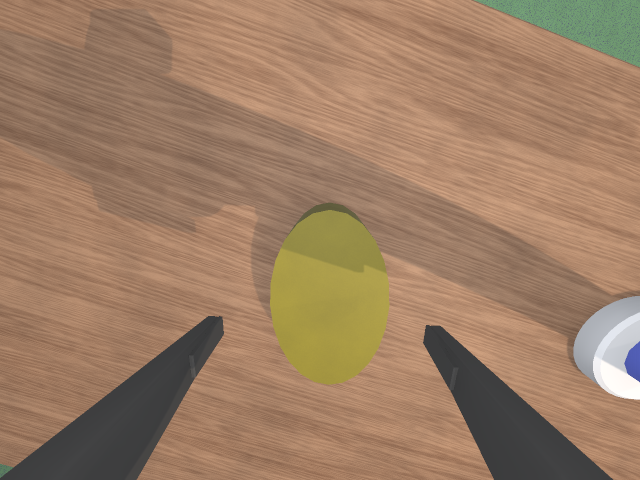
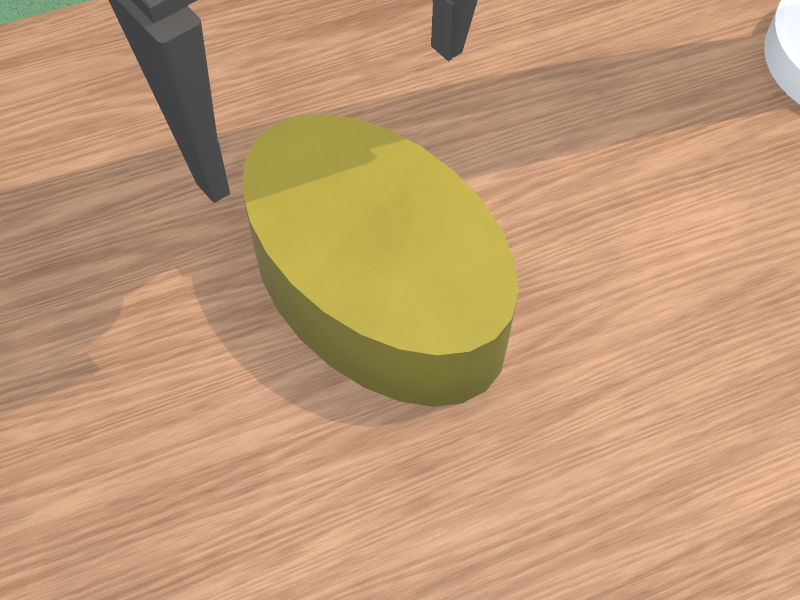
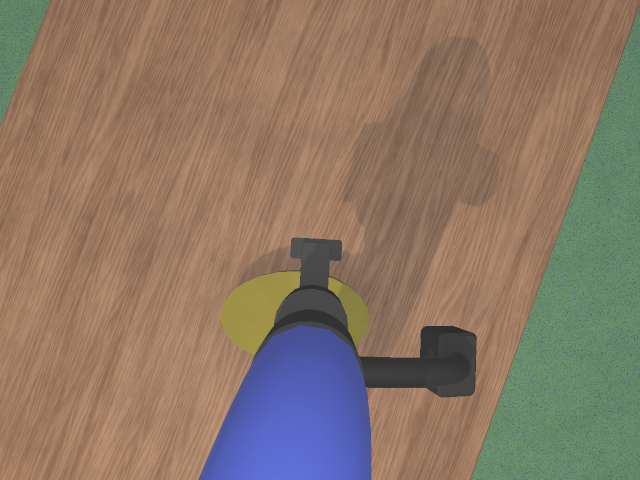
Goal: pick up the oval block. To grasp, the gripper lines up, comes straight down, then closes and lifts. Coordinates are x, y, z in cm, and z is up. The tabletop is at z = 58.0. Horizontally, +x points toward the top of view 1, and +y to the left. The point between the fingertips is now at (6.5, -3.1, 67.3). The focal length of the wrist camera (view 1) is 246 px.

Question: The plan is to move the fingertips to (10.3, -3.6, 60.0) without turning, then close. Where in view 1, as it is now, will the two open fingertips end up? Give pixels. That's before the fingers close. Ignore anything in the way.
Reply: (265, 220) and (398, 224)

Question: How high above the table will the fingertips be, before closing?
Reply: 2.0 cm

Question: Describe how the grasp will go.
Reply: It slips out as the fingers close.
